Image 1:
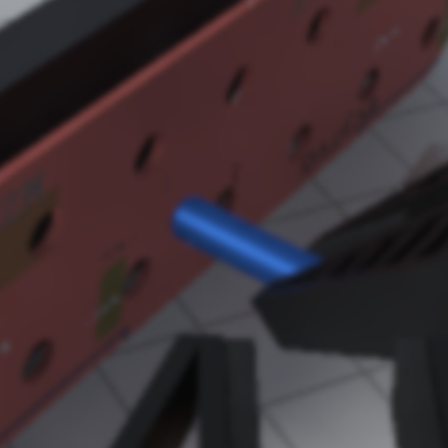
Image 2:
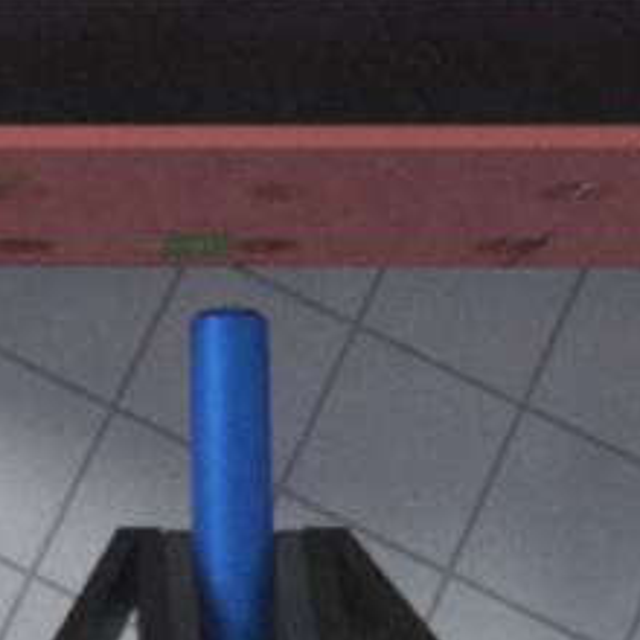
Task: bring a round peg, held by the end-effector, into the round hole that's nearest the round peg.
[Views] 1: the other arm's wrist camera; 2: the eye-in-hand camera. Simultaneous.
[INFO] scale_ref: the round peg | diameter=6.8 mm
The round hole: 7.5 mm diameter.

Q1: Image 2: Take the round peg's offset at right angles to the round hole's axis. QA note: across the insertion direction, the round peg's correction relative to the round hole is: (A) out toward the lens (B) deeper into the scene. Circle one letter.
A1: A
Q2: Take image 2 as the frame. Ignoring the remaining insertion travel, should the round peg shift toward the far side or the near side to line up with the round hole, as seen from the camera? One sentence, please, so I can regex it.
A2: It should shift toward the near side.
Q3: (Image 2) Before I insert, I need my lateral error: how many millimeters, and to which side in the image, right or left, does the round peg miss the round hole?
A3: 5.6 mm, left
